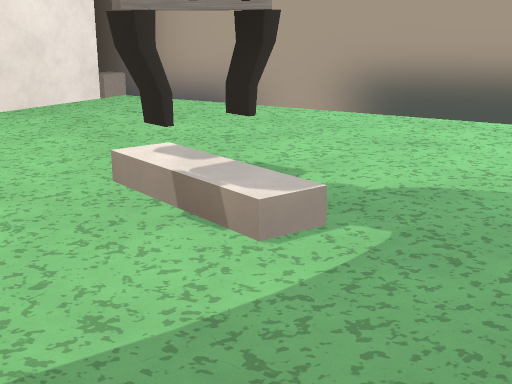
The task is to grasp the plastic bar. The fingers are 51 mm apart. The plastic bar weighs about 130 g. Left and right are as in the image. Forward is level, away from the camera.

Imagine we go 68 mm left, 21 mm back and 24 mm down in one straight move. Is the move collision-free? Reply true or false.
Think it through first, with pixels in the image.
Path of the gripper's tip: (201, 118) to (75, 170)
Height above the table: 48 mm to 24 mm
Nothing is in the way.
Answer: true
